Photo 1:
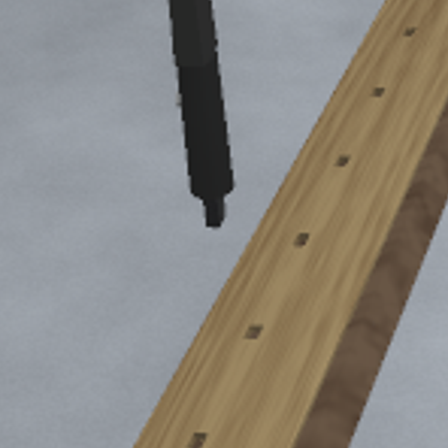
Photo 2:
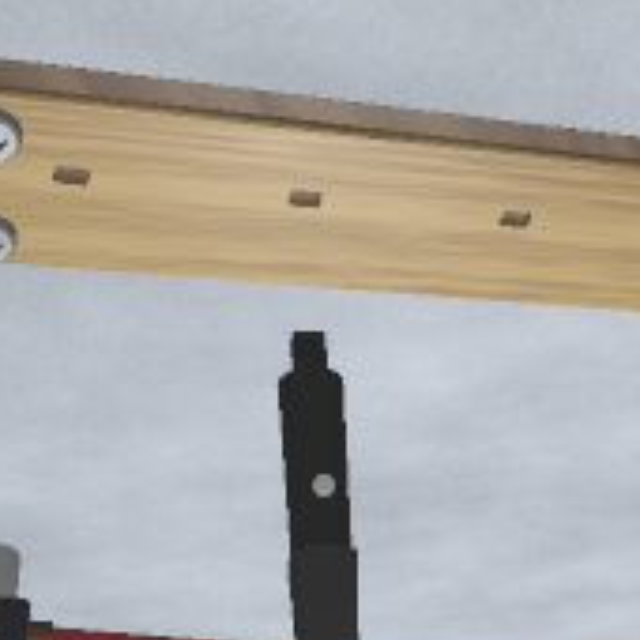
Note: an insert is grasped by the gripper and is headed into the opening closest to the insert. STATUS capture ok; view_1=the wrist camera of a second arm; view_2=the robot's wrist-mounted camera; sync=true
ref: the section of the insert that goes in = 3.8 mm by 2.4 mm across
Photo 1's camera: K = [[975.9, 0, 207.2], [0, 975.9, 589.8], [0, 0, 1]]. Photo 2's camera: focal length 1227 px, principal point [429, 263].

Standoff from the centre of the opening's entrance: 23.6 mm
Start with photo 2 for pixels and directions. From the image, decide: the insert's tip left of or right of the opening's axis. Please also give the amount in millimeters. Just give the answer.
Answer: Left, 1.4 mm
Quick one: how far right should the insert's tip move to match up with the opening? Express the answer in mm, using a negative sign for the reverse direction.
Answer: +1.4
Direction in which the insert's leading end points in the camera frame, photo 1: [0.11, 0.59, 0.80]
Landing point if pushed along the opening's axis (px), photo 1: [247, 337]
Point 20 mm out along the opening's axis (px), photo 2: [318, 317]
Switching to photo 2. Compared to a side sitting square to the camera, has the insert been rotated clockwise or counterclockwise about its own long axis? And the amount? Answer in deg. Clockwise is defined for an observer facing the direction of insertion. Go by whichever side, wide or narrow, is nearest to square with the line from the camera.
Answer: Hard to tell from this view: somewhere between 39.0° clockwise and 2.0° counterclockwise. A closer look or another angle would help.
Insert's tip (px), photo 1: [216, 221]
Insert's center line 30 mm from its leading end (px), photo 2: [323, 591]
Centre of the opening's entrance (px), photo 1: [253, 332]
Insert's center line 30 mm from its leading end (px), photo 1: [193, 28]
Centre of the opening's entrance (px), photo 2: [305, 199]
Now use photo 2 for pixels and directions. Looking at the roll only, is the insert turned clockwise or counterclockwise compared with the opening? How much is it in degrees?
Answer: Unclear from this view: somewhere between 10.0° clockwise and 25.0° counterclockwise. I'd look again from closer, or from another side.
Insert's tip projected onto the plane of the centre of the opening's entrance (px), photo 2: [293, 194]
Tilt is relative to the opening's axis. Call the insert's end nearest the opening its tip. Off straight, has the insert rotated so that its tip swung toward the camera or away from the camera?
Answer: Toward the camera
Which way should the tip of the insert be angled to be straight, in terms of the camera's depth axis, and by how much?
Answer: Away from the camera, 7.9°
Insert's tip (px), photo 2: [307, 336]
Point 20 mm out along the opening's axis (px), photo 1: [228, 235]
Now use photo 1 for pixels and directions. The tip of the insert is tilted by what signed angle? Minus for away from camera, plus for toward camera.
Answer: -3.7°
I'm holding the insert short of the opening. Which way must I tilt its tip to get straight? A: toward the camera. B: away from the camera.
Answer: A
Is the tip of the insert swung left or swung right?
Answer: It's swung left.
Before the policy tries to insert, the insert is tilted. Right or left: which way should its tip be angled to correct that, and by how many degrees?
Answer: Right, 7.3 degrees
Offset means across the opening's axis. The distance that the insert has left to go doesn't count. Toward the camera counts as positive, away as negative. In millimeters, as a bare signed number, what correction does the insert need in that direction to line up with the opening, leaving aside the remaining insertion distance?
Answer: -1.2
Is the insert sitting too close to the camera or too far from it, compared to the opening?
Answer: Too close
